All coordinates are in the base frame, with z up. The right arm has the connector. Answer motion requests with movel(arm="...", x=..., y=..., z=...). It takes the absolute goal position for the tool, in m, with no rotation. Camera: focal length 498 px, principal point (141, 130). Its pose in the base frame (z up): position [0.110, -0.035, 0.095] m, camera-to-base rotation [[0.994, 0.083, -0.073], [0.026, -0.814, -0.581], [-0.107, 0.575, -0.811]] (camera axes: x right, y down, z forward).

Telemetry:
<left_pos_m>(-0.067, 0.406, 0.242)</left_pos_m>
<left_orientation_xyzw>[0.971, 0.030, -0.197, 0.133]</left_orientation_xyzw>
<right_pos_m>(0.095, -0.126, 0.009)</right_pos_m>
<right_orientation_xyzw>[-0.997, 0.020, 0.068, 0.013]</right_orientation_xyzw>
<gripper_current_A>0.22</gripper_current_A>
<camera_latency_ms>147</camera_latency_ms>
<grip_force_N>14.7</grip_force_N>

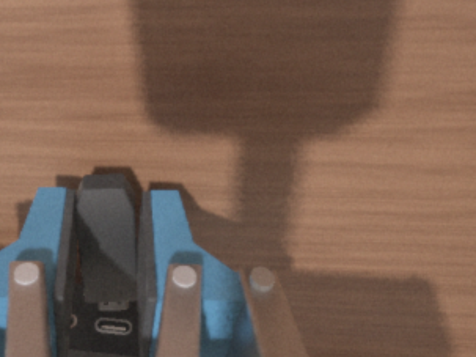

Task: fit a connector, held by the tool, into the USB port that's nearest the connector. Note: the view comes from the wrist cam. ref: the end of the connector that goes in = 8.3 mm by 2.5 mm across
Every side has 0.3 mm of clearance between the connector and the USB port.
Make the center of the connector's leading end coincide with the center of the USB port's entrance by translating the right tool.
movel(arm="right", x=0.096, y=-0.129, z=0.013)
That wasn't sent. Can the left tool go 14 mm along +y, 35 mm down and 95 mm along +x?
movel(arm="left", x=0.028, y=0.420, z=0.207)
